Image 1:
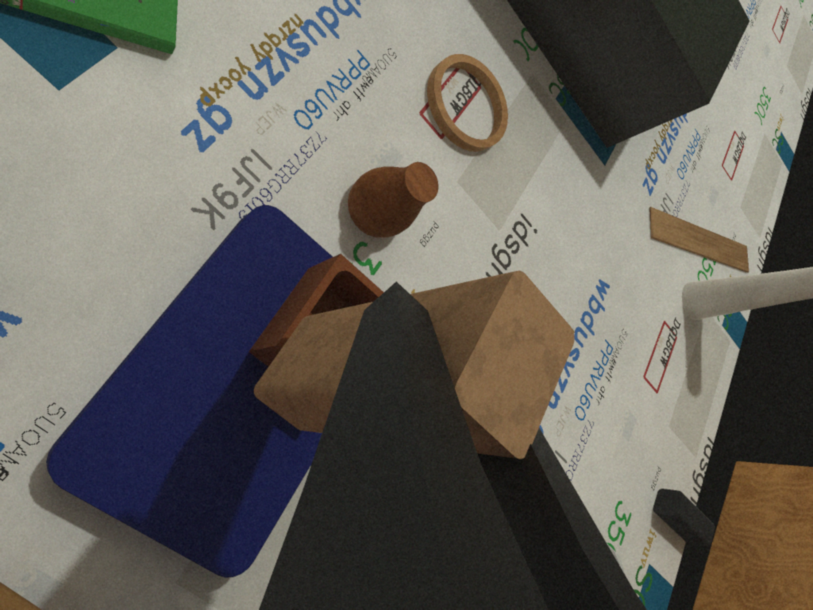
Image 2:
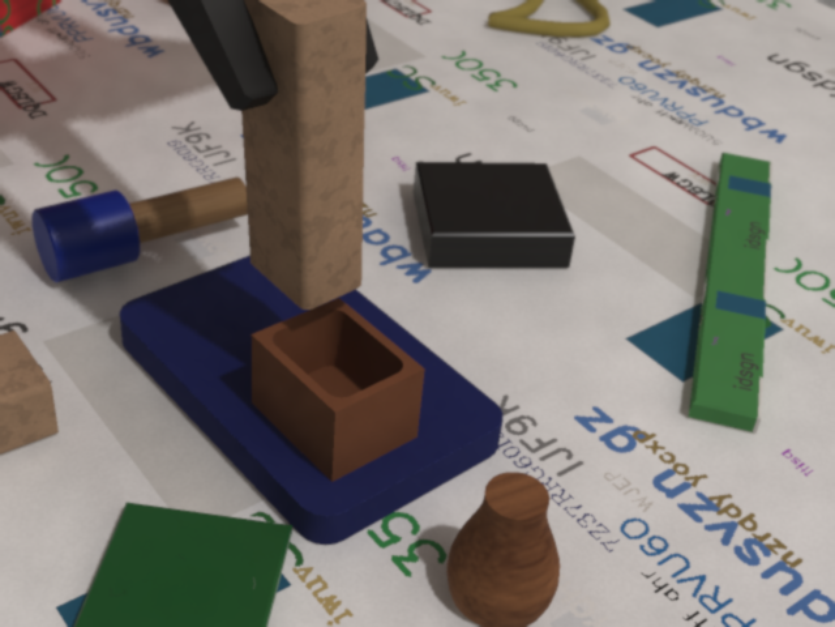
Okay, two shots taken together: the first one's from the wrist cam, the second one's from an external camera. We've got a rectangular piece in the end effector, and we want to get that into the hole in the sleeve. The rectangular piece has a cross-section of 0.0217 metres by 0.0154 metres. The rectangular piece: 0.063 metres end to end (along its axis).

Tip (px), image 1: (305, 372)
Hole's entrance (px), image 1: (344, 325)
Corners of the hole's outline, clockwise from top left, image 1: (342, 265), (393, 310), (346, 388), (288, 343)
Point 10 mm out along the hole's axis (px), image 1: (364, 321)
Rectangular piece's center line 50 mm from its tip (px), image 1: (457, 365)
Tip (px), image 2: (305, 272)
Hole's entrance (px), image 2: (337, 351)
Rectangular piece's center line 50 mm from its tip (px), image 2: (300, 57)
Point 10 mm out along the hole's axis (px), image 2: (339, 313)
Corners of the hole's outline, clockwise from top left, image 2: (265, 336), (337, 305), (410, 367), (337, 402)
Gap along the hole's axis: 7.6 mm
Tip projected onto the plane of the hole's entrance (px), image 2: (304, 300)
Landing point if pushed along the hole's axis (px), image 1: (292, 373)

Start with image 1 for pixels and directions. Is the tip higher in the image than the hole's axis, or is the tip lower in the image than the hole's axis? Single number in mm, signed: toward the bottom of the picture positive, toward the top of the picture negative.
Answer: 9.0

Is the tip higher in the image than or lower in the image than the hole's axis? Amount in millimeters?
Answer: Lower, 9.0 mm

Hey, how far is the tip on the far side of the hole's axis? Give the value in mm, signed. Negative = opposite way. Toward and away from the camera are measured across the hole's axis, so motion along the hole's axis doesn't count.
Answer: -15.8

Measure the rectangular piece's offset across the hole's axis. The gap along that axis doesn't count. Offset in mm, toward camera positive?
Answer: 15.8 mm

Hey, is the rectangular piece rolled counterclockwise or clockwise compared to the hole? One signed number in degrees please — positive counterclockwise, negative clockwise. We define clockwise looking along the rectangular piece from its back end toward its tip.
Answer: -1

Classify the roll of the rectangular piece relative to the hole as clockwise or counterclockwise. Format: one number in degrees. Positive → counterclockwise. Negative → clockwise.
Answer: -1

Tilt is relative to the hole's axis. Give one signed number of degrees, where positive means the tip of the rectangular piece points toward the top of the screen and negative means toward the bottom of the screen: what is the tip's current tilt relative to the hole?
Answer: 2

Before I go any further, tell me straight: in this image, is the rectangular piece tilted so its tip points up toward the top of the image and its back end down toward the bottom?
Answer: Yes

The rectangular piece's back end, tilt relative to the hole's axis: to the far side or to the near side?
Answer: Far side

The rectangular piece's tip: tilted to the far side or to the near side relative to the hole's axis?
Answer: Near side

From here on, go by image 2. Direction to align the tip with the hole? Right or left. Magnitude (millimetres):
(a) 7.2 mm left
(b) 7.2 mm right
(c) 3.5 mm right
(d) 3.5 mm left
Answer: b

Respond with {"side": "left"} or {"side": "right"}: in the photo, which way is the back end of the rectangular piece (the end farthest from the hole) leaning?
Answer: {"side": "left"}
